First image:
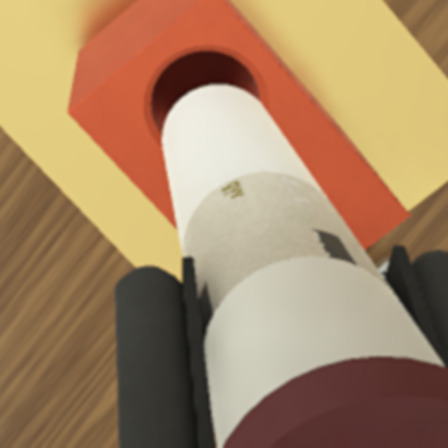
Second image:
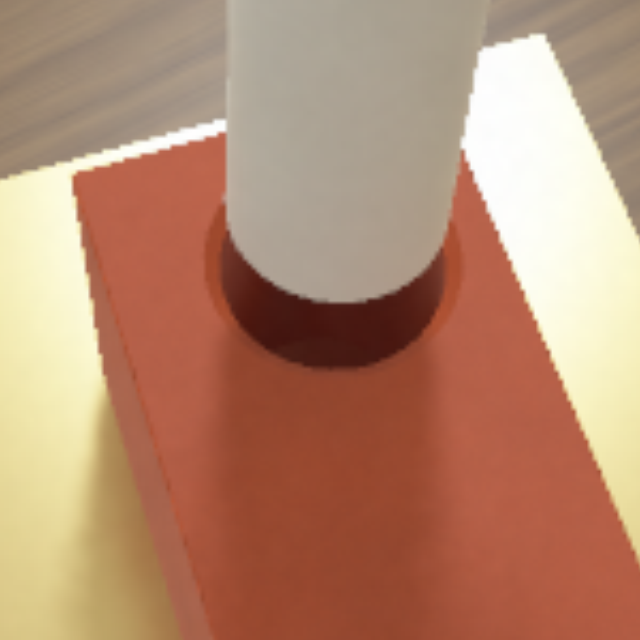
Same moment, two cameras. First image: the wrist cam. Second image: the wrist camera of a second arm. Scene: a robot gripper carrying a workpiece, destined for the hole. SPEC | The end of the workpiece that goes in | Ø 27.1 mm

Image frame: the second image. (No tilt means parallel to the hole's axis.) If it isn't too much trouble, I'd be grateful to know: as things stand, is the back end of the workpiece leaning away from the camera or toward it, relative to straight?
Away
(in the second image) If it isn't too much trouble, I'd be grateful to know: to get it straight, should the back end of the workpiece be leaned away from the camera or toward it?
Toward
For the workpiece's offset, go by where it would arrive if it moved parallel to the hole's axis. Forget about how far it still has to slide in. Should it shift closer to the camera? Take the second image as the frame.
No
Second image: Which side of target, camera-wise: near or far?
Near.
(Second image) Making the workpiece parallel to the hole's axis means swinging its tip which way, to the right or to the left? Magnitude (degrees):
1.2° right
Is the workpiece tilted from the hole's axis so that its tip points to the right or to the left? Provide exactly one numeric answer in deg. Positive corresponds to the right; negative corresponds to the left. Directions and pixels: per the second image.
-1.2
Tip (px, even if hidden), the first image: (217, 137)
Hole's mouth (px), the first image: (206, 105)
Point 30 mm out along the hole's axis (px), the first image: (220, 147)
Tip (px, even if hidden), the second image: (336, 209)
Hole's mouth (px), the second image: (332, 259)
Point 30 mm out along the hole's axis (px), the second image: (339, 142)
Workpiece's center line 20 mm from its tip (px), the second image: (345, 116)
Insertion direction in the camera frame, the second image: [0.07, 0.51, 0.85]
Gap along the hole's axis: 17.9 mm
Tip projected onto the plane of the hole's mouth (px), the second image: (332, 275)
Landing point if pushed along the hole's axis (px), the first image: (209, 113)
